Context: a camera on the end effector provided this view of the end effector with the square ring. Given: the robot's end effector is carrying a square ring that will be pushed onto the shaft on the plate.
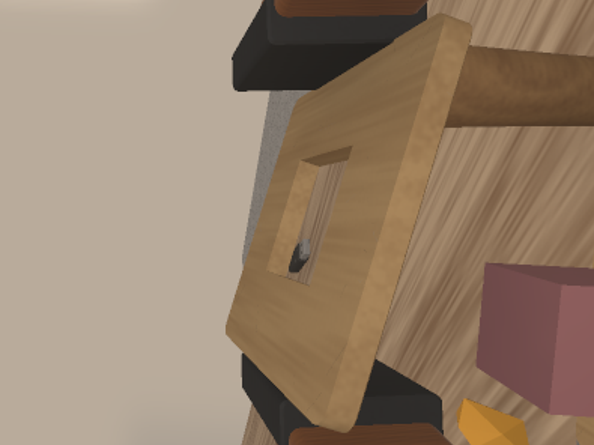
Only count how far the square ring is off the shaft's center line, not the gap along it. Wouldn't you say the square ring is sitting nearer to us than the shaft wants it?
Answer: No
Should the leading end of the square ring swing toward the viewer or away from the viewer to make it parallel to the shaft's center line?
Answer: toward
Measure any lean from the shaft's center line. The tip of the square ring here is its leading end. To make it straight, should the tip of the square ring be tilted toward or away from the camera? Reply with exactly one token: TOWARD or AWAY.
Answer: TOWARD
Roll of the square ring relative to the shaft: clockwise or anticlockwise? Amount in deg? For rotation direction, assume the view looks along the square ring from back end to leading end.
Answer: 6° anticlockwise
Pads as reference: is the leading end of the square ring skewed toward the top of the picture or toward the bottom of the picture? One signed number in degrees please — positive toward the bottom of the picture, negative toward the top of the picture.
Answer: 19
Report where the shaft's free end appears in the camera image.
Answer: (513, 330)
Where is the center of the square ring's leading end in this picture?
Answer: (326, 222)
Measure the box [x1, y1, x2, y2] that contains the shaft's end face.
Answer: [475, 262, 561, 414]
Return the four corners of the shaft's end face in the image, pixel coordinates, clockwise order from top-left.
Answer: (485, 262), (561, 284), (548, 414), (475, 366)
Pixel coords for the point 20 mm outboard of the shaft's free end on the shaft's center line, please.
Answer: (368, 322)
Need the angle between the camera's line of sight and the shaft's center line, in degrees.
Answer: 58
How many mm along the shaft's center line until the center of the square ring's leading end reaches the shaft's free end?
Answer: 19.6 mm
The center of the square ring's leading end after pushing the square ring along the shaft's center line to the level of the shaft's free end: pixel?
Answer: (433, 227)
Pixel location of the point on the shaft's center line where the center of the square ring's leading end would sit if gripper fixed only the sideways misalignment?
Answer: (370, 322)
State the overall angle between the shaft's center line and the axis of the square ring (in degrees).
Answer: 16
